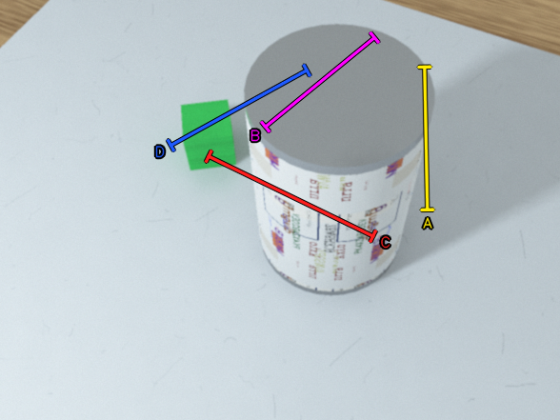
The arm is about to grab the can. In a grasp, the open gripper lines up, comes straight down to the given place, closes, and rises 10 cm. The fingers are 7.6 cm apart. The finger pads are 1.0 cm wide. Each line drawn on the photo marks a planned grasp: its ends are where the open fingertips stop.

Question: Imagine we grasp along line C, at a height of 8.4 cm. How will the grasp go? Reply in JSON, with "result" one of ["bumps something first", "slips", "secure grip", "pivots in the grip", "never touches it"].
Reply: {"result": "slips"}
